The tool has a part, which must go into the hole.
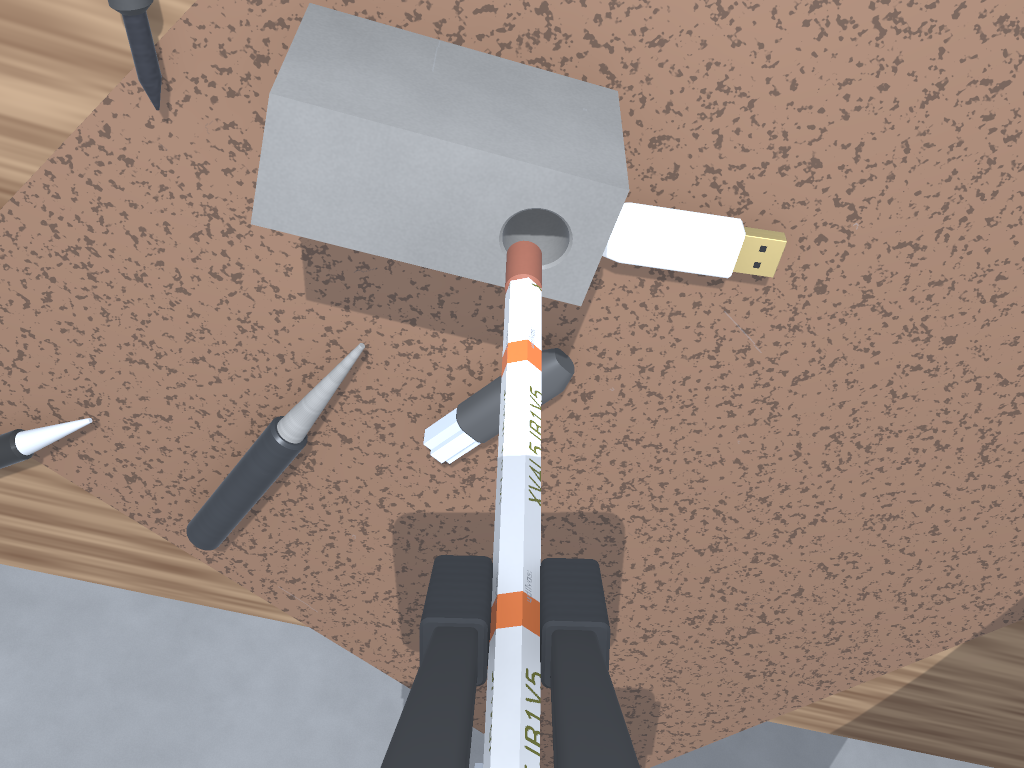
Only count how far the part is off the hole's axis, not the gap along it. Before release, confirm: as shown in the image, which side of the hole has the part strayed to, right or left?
Left
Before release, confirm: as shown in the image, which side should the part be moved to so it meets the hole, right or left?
Right
